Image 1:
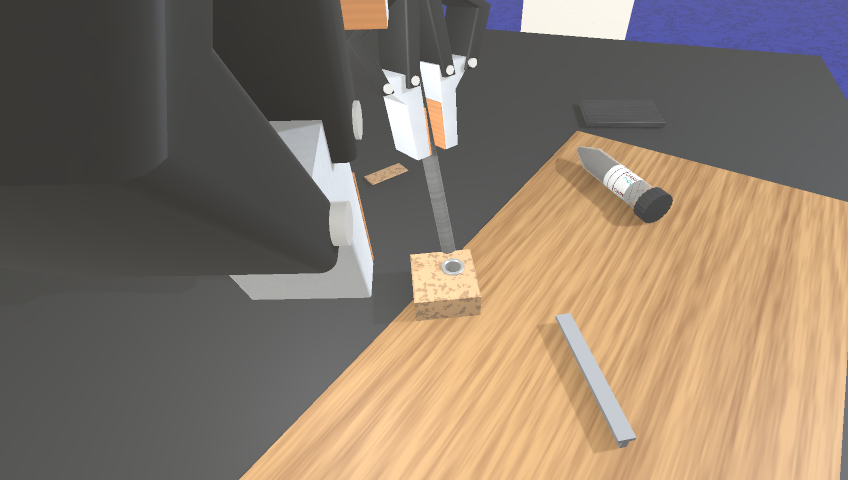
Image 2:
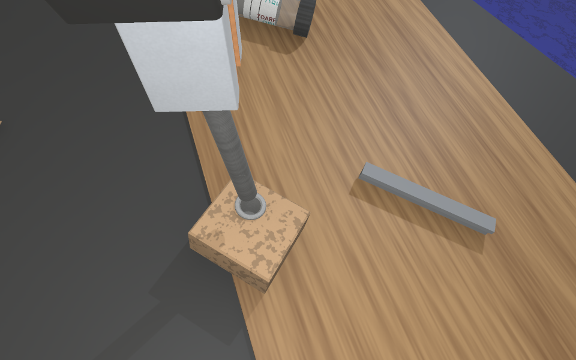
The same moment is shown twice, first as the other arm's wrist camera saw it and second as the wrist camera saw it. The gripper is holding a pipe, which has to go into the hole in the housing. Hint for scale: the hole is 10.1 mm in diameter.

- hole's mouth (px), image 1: (452, 265)
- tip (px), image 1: (448, 250)
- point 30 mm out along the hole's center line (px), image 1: (452, 231)
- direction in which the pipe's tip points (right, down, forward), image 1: [0.20, 0.85, 0.49]
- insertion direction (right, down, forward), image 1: [0.05, 0.74, 0.67]
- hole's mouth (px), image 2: (250, 204)
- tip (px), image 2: (247, 192)
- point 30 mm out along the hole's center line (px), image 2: (255, 169)
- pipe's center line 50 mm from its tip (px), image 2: (219, 120)
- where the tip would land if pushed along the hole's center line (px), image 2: (245, 207)
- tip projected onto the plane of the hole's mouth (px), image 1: (448, 264)
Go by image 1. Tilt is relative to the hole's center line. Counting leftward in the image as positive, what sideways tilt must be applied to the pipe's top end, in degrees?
-9°
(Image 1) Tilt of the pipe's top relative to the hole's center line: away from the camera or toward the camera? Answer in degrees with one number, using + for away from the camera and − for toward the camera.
11
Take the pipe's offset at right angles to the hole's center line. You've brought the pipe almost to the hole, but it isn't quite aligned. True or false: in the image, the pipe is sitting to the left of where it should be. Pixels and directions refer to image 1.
True
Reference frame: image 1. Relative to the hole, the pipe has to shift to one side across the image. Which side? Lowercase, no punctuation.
right
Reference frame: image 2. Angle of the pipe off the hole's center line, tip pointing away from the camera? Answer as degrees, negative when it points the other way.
2
